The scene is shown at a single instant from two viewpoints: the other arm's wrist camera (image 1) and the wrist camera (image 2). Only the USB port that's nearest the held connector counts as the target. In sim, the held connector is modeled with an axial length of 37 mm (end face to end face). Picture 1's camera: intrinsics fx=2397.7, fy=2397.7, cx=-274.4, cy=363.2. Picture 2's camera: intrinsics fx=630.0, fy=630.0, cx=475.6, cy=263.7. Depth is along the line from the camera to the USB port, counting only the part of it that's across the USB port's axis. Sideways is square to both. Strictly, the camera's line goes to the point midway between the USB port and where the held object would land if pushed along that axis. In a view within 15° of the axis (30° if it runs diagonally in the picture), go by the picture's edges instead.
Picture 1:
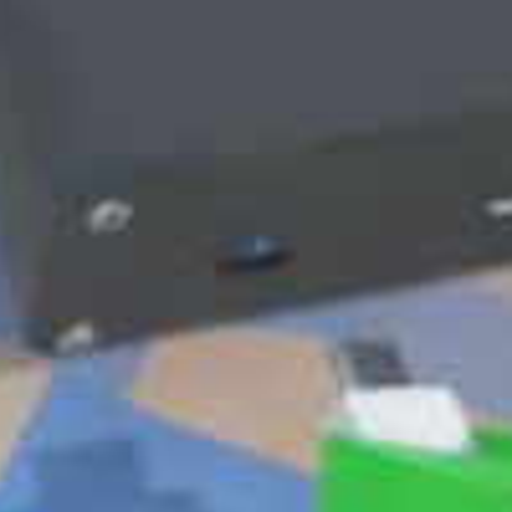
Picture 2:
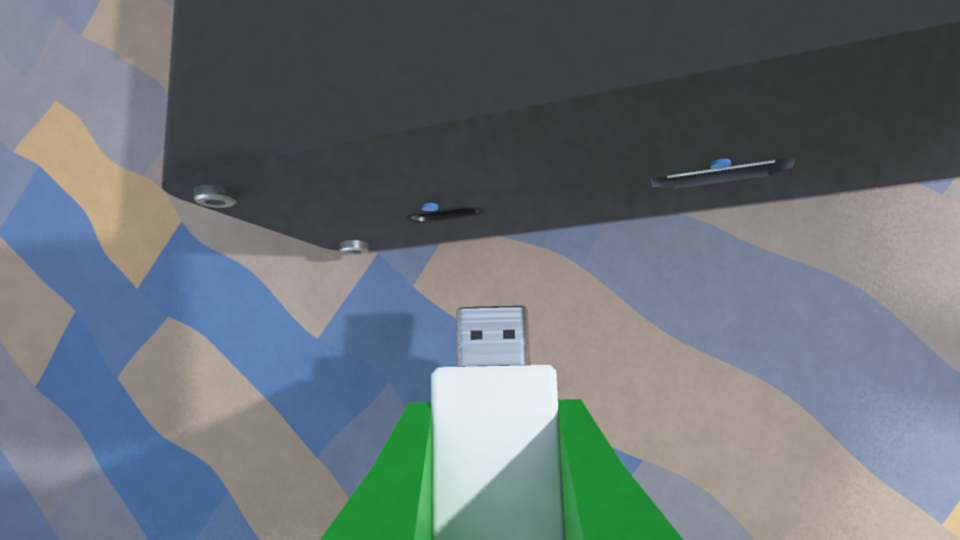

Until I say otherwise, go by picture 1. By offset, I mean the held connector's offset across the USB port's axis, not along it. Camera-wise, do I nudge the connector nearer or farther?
farther

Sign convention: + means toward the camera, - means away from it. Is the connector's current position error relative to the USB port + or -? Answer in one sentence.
The error is +.

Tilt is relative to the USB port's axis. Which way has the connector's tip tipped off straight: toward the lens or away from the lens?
Away from the lens, by 5°.

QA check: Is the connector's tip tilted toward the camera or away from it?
The tip is tilted 5° away from the camera.

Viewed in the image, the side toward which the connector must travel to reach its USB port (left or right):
Left

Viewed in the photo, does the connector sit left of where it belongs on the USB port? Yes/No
No

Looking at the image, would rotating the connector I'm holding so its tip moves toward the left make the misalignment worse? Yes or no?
Yes

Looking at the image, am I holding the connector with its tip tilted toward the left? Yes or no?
Yes

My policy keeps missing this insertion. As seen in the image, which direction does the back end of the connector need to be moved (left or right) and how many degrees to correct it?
Left, 3 degrees

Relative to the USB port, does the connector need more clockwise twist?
No.

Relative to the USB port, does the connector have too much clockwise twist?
Yes.

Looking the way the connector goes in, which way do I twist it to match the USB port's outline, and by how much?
Counterclockwise, 19°
